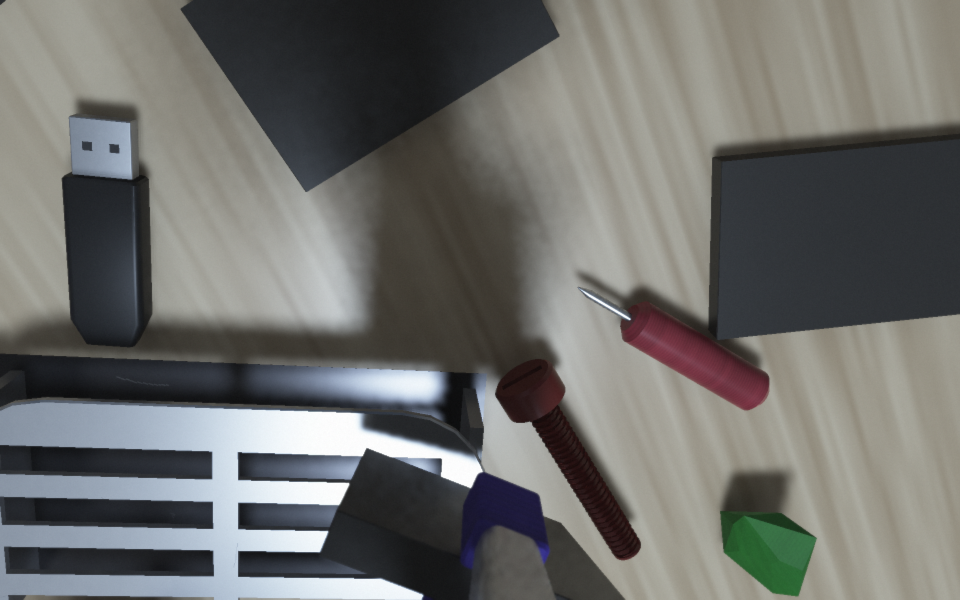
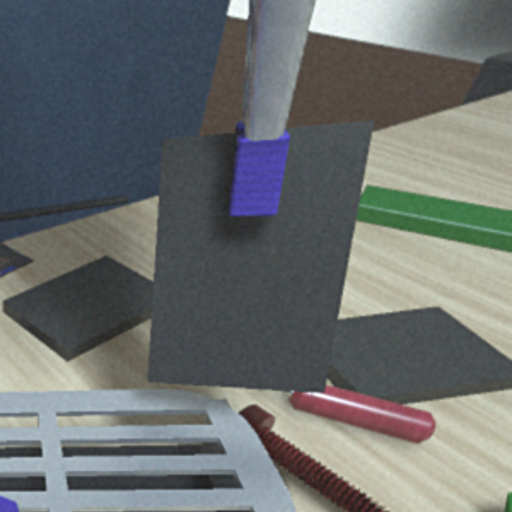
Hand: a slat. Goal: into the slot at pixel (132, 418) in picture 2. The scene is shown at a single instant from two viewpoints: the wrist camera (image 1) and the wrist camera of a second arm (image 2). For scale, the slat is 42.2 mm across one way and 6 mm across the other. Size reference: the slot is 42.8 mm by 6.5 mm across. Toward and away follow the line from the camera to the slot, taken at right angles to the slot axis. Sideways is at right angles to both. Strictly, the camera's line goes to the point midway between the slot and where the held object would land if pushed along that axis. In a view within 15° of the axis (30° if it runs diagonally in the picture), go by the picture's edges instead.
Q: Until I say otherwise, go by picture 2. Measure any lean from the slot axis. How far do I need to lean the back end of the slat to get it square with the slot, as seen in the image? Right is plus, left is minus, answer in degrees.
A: 9°
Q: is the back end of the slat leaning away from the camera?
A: yes
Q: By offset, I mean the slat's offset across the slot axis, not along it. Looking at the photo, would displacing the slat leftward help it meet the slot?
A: Yes
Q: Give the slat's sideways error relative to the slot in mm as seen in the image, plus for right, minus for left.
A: +22.2 mm
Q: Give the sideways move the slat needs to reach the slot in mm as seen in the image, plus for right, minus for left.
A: -22.2 mm
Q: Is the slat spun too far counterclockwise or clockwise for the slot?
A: Clockwise
